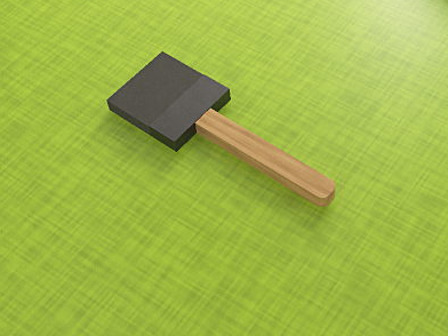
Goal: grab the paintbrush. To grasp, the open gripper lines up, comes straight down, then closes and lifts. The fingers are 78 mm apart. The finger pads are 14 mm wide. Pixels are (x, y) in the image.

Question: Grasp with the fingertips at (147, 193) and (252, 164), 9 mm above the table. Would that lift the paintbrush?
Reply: No.
